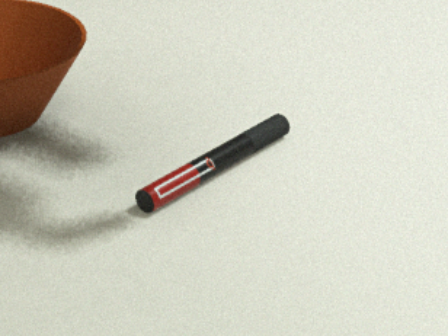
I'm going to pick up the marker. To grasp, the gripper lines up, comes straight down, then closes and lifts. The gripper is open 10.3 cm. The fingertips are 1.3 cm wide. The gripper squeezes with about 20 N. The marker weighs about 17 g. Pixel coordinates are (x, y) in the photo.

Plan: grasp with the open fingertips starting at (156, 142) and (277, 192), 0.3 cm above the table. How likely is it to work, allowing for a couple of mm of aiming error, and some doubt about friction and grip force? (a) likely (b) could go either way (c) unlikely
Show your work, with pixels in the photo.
Way in: clear.
The fingers overlap it by 1.3 cm from their tips.
Width at the pads: 1.5 cm
Once gripped, the pads press on it head-on.
Weight: about 17 g
Center of mass: (216, 160), 0.0 cm horizontally from the middle of where it's gripped
The pads can hold that.
Answer: a
